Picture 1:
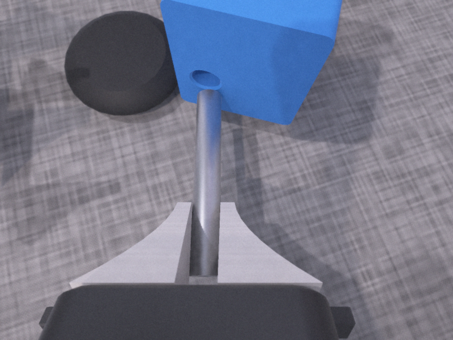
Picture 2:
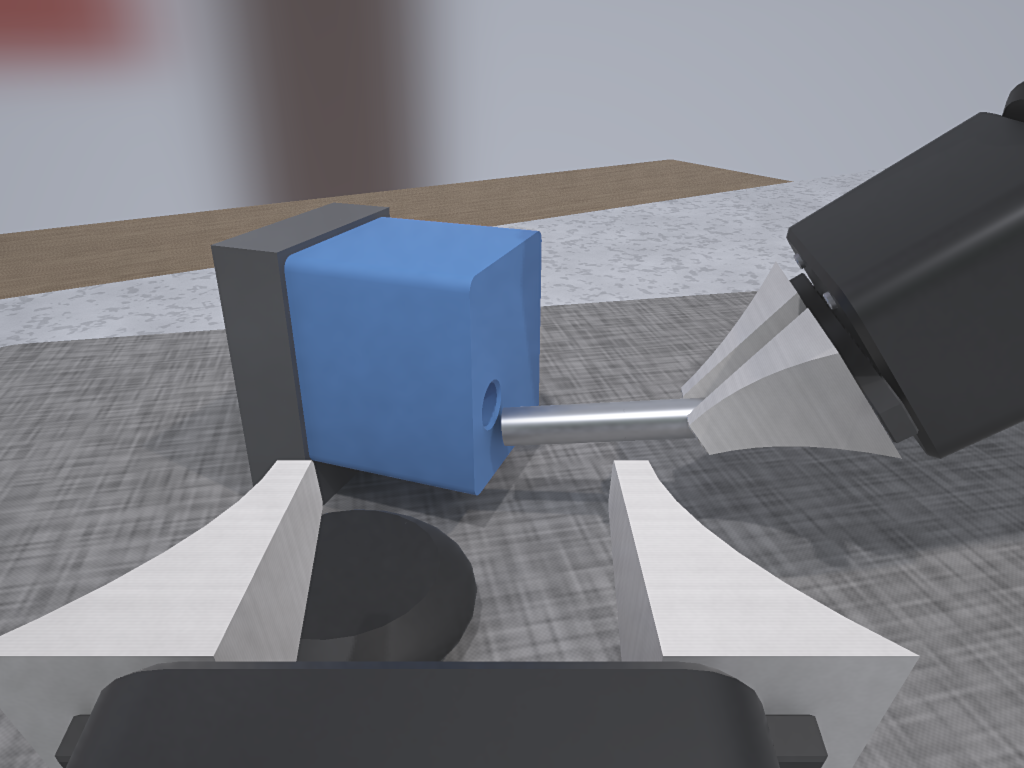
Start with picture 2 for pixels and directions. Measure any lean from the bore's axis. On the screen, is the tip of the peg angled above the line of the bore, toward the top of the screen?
No
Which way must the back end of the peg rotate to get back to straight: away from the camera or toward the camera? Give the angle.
Toward the camera, 9°
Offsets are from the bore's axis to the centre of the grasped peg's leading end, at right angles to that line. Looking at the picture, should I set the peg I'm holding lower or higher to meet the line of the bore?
higher
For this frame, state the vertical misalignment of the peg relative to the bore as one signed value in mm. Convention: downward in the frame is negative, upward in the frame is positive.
-6 mm
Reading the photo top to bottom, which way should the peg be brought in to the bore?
Toward the top
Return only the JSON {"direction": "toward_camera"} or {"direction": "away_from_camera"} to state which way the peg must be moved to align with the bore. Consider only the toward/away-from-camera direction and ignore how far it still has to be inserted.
{"direction": "toward_camera"}
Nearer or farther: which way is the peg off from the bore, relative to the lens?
Farther
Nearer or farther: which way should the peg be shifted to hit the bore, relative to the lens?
Nearer
